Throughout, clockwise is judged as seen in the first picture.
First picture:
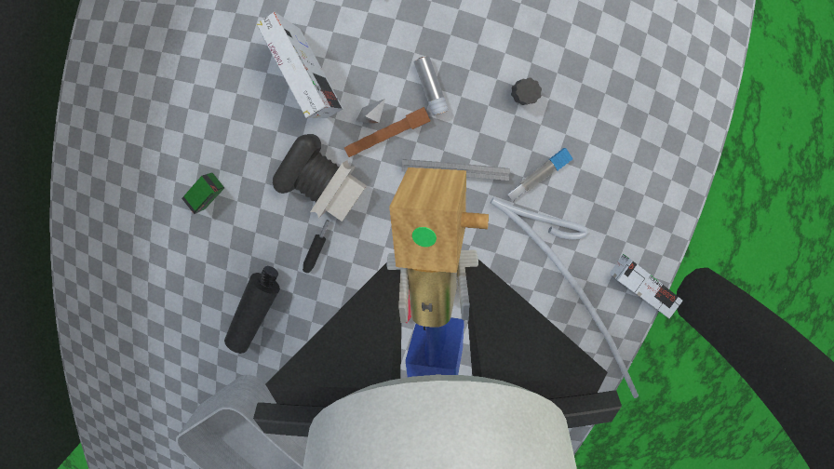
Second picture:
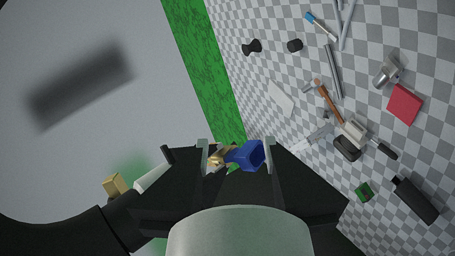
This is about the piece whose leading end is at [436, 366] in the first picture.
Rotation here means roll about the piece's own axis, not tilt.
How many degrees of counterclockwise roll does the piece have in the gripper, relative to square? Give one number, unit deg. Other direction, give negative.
-11.5

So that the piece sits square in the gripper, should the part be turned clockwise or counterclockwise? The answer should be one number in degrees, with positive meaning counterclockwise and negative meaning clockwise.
11.5
